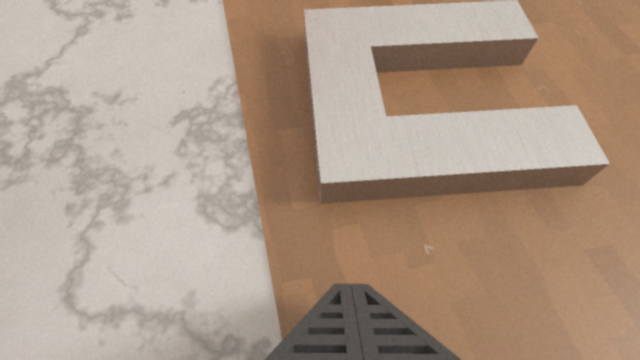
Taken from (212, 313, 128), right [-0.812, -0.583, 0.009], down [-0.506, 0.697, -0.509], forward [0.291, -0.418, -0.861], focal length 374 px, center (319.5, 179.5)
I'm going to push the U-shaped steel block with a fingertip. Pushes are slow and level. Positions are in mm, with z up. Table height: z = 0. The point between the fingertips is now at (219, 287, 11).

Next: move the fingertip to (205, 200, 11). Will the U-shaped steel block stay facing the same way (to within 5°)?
No

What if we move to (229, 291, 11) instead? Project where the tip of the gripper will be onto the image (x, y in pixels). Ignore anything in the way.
(315, 295)

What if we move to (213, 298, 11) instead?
(343, 349)

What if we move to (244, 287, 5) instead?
(286, 263)
